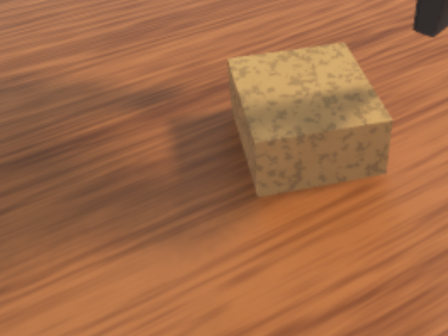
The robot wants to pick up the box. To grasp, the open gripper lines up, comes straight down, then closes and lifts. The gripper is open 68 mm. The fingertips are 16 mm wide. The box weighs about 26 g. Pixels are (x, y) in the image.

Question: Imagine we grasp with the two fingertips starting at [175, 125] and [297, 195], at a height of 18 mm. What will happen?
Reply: It slips out as the fingers close.
